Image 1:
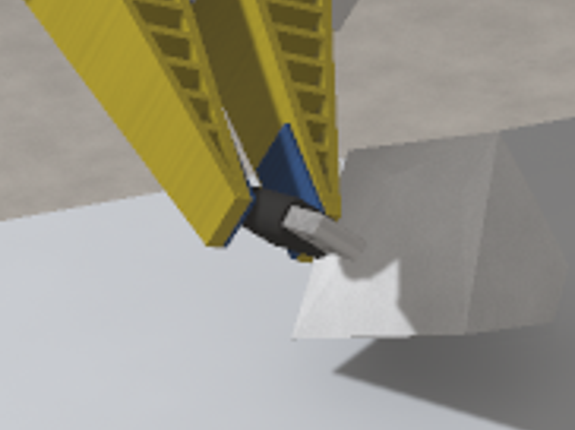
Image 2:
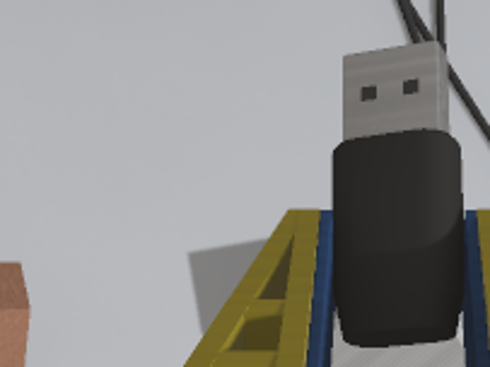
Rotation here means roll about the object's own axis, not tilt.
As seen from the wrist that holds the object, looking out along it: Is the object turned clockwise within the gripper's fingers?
no
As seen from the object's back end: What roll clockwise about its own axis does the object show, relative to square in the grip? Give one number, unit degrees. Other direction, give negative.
-19
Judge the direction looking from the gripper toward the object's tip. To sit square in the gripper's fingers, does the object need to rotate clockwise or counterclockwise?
clockwise
